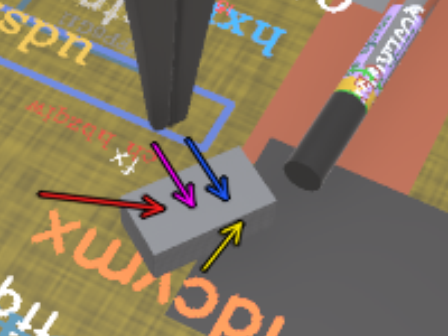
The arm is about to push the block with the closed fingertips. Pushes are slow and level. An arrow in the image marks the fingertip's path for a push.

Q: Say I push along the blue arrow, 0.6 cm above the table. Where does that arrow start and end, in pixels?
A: From [187, 139] to [226, 198]

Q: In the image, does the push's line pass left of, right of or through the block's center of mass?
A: Right of it

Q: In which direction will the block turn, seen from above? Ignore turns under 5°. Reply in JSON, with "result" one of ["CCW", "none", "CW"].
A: {"result": "CW"}
